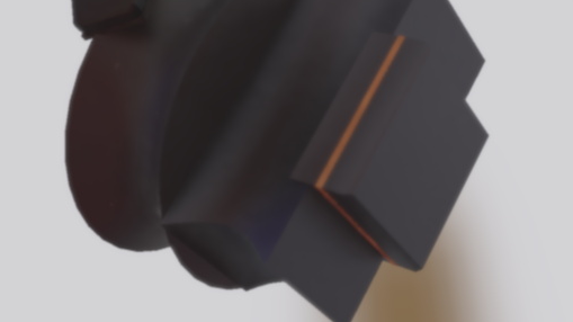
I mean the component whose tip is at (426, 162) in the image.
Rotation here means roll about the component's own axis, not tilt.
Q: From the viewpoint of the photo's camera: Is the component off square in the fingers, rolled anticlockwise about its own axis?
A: Yes
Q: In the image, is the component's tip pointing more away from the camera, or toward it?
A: Toward
